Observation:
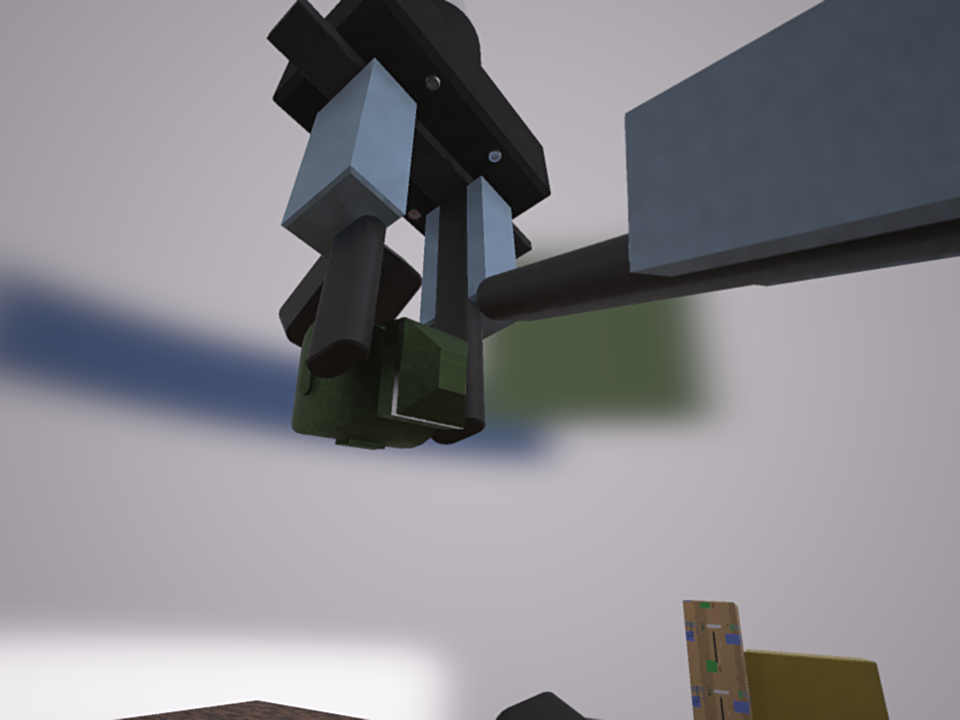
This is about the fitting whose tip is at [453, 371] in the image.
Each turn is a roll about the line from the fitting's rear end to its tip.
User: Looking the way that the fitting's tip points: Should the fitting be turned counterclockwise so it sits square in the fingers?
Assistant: yes

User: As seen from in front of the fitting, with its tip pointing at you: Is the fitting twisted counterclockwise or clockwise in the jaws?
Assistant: counterclockwise

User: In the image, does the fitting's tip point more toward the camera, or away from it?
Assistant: toward

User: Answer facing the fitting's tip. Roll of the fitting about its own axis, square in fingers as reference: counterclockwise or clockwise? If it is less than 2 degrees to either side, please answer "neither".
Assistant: counterclockwise

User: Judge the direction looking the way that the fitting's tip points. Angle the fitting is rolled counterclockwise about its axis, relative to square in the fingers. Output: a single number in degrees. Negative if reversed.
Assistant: -15
